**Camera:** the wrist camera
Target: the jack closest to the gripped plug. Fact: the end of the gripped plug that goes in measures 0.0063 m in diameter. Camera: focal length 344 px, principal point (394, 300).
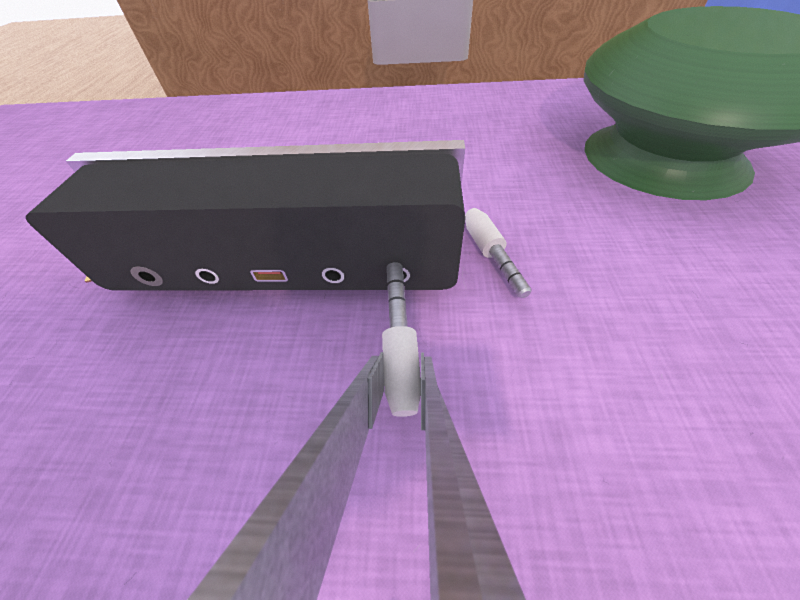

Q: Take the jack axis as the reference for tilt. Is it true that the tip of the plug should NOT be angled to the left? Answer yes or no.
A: yes
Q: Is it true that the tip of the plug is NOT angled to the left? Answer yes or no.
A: no
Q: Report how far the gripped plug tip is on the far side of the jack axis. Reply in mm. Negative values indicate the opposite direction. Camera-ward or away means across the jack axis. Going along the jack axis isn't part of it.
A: -6
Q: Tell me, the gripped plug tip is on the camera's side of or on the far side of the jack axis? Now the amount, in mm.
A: Camera's side, 6 mm
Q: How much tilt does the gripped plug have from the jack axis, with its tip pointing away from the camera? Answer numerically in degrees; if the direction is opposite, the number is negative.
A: -7
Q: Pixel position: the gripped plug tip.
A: (394, 265)
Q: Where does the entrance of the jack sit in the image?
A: (398, 275)
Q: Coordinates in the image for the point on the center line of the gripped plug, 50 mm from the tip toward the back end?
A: (403, 390)
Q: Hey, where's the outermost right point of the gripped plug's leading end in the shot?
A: (399, 265)
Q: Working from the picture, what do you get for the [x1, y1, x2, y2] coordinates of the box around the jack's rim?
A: [390, 269, 406, 280]
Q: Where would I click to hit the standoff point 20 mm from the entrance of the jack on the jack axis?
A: (396, 314)
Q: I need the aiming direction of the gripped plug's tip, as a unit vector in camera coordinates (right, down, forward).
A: [-0.06, -0.85, 0.52]
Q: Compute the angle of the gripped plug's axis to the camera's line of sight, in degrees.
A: 53 degrees
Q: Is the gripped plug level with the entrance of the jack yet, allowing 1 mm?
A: Yes
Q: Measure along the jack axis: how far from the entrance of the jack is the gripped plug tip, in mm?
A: 1 mm
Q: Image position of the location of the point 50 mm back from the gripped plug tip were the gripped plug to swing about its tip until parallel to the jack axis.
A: (386, 383)
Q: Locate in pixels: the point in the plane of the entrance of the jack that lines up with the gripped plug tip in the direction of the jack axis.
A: (394, 264)
